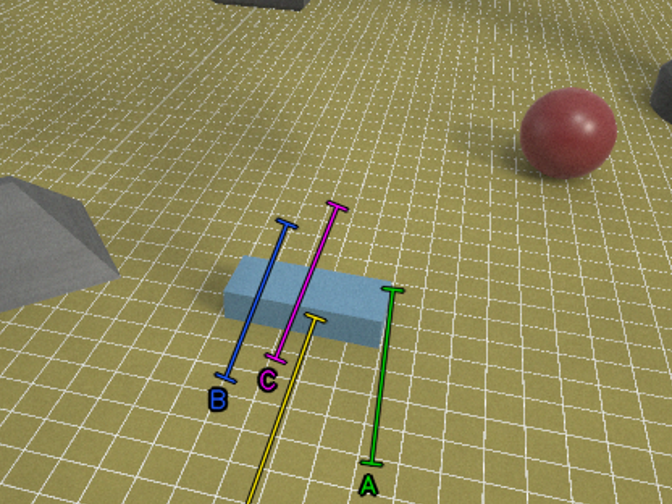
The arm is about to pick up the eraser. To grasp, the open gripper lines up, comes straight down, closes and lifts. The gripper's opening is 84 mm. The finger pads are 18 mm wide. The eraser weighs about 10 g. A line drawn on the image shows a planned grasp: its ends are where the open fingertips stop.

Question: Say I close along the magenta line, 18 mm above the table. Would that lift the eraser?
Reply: No.
